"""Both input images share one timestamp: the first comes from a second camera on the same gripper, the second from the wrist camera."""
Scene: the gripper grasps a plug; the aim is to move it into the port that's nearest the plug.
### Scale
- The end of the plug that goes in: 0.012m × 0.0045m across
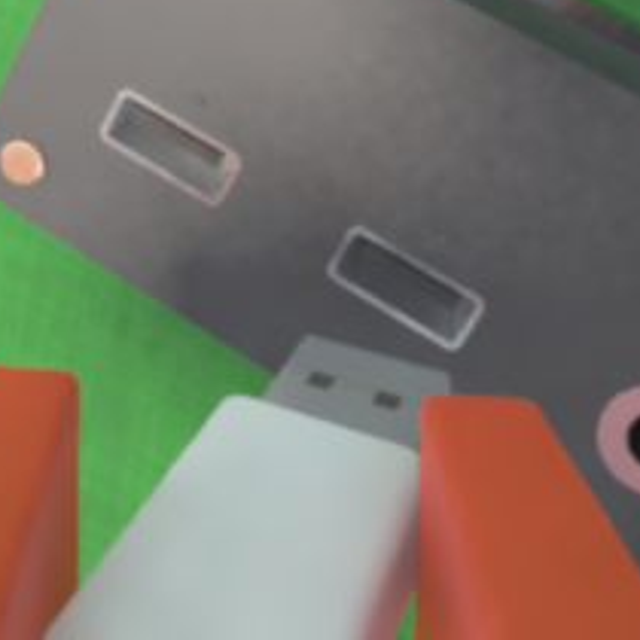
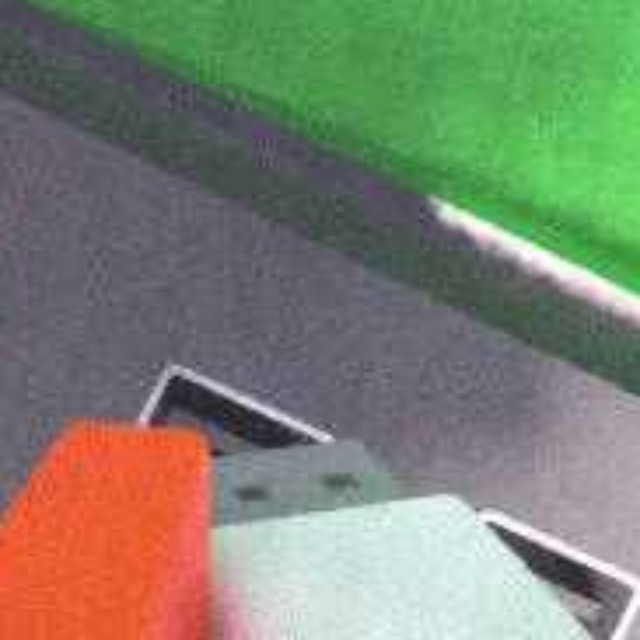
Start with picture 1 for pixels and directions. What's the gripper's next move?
Tilt the plug's tail end 13 degrees right and 5 degrees to the near side, pivoting on its tip. Twist it 26 degrees clockwise, as seen from its tail end. Shift the plug 1 mm right and 3 mm to the near side. Then guide it straight in.
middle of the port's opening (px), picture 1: [404, 287]
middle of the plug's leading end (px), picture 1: [375, 376]
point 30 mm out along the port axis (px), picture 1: [380, 500]
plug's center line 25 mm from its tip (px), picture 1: [250, 596]
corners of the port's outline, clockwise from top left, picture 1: [356, 230], [479, 303], [452, 344], [332, 271]
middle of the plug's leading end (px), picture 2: [268, 485]
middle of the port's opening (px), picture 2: [236, 438]
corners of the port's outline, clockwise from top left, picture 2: [172, 371], [330, 444], [299, 504], [141, 432]
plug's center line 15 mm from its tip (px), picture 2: [349, 607]
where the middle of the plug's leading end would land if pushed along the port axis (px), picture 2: [260, 403]
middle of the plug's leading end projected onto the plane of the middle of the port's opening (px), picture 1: [385, 310]
